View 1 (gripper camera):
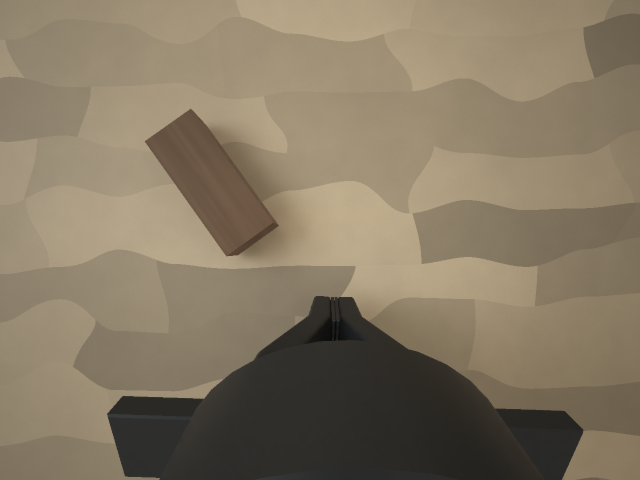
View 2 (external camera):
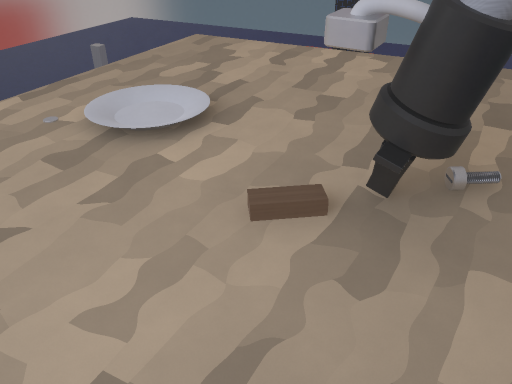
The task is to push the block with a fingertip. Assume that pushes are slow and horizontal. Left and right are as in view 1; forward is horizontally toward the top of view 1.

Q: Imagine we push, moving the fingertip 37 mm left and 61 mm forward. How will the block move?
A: It slides, and turns counterclockwise by about 20° (seen from above).

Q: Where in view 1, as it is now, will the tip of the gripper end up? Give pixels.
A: [258, 195]

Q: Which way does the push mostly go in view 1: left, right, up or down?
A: up

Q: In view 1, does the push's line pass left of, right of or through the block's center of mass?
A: Right of it
